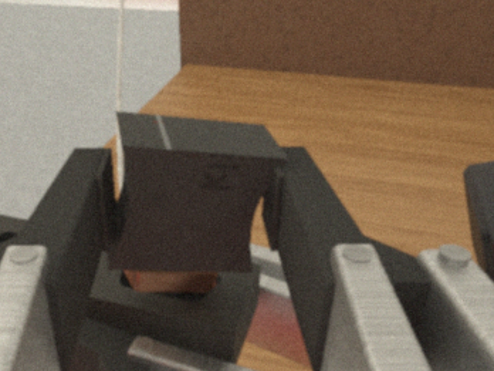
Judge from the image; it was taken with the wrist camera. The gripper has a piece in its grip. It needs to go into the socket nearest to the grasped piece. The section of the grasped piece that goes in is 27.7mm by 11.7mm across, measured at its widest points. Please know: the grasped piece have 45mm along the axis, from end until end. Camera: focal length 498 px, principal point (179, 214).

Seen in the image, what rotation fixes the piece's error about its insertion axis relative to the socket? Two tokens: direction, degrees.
clockwise 30.3

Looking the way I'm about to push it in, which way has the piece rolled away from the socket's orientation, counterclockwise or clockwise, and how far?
Counterclockwise, 30.3°.

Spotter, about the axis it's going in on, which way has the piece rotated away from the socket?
Counterclockwise

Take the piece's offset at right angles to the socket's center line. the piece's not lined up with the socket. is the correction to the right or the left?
to the left

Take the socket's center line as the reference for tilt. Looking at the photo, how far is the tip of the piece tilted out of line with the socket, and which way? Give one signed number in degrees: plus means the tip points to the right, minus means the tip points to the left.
-10.1°

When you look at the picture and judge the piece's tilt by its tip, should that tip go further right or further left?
The tip should go further right.

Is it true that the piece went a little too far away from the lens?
No

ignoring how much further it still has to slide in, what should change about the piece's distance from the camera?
make it farther

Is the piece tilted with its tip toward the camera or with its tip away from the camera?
It's tilted 3.8° with its tip away from the camera.
